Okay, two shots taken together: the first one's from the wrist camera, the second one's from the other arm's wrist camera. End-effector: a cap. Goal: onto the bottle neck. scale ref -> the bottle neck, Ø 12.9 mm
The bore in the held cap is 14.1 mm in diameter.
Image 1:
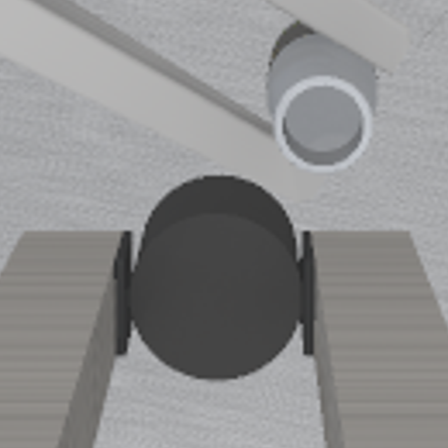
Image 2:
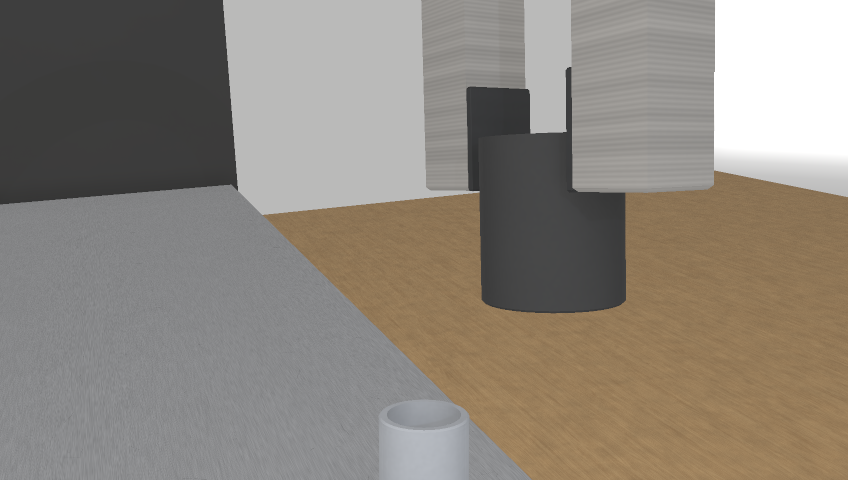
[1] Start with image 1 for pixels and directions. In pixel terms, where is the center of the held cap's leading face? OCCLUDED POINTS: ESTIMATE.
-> (219, 251)

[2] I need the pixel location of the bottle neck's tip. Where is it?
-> (323, 125)

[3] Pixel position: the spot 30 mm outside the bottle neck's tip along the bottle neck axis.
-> (325, 172)

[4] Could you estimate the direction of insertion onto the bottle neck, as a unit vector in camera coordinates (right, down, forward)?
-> [0.02, -0.26, 0.97]

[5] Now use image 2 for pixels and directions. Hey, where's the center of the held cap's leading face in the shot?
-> (552, 300)

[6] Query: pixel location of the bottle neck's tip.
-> (423, 414)

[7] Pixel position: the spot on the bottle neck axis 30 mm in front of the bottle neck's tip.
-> (423, 203)

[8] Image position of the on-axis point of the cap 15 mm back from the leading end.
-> (551, 187)

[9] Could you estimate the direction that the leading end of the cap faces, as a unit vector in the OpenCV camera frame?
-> [0.03, 1.00, 0.09]

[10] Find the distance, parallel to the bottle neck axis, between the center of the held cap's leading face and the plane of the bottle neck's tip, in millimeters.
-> 17 mm

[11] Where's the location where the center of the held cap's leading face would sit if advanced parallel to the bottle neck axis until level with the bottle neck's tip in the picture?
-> (549, 424)

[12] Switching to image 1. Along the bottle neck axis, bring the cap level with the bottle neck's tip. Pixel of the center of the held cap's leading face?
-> (226, 218)

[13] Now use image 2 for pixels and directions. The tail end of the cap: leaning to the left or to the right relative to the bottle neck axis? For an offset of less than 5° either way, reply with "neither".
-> neither

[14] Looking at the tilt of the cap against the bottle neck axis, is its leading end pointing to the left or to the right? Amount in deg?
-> right, 2°

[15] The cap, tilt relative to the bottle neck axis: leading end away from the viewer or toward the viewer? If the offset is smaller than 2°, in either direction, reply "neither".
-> neither

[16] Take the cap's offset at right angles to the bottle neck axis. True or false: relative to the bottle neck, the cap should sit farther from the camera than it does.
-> True

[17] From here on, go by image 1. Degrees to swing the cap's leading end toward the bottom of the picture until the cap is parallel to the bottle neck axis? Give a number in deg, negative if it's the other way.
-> -1

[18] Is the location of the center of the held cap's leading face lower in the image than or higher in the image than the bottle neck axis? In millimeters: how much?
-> lower, 12 mm

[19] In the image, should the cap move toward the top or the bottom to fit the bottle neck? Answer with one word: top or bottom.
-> top
